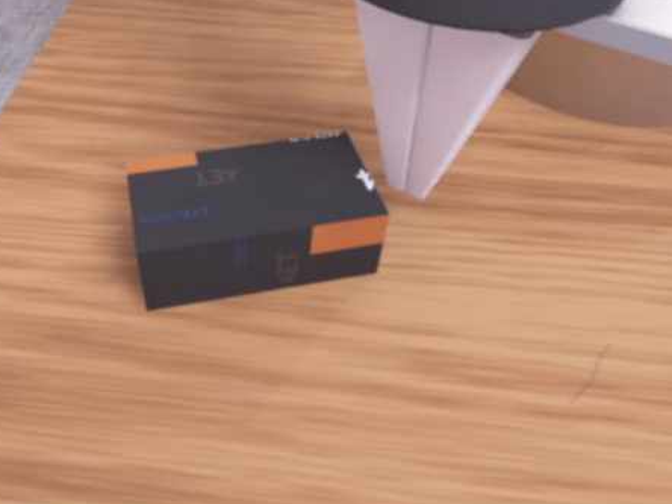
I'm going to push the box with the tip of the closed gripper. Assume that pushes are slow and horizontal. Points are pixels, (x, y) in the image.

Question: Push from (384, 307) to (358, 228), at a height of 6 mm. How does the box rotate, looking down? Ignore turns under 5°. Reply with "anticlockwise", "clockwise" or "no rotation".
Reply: anticlockwise

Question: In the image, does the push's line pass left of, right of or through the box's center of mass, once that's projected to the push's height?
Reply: Right of it

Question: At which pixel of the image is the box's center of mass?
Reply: (251, 217)

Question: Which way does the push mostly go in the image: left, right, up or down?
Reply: up
